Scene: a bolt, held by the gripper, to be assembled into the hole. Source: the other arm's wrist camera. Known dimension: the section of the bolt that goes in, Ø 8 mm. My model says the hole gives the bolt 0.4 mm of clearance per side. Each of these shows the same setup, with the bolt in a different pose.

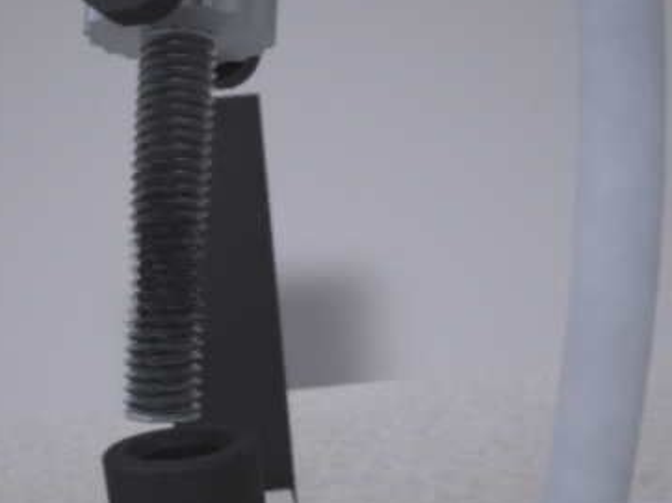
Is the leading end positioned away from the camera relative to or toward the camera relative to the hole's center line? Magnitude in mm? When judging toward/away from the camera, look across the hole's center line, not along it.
toward, 1.4 mm
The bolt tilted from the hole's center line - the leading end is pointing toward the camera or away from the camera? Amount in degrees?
toward, 2 deg
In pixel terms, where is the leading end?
(161, 416)
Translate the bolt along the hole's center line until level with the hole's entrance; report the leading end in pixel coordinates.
(165, 449)
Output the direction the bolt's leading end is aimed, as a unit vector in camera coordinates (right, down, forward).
[-0.05, 0.98, 0.17]

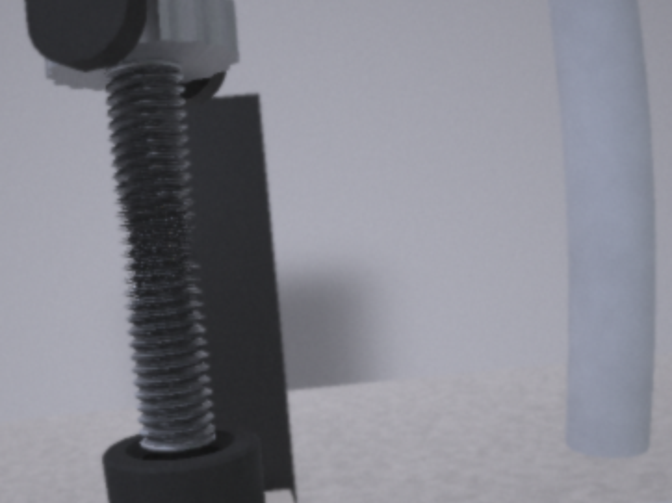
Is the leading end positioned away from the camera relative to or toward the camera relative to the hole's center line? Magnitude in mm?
away, 0.1 mm
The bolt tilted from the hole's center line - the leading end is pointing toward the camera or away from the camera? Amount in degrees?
0 deg
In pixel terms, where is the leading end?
(178, 442)
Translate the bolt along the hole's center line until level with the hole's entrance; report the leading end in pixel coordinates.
(178, 443)
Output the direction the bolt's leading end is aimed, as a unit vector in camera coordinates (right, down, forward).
[0.08, 0.97, 0.23]

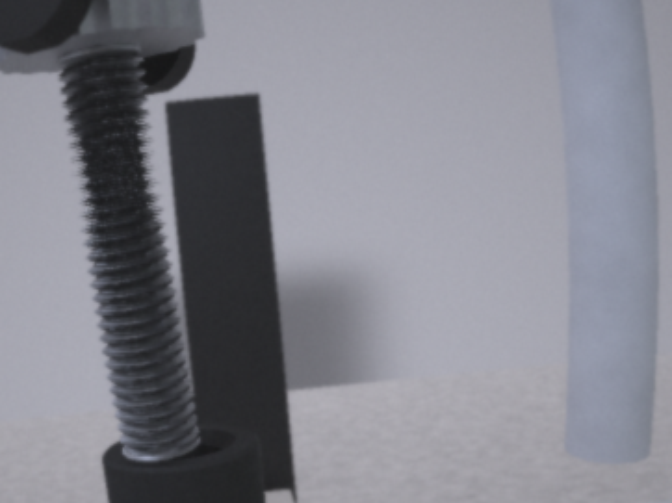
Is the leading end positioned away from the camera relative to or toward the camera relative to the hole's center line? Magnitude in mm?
toward, 2.7 mm
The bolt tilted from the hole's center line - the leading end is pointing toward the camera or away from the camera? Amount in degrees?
away, 7 deg
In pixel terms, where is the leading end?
(161, 447)
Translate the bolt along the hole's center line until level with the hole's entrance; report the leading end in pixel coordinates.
(162, 453)
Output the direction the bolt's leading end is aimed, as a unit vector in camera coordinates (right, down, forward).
[0.12, 0.93, 0.35]
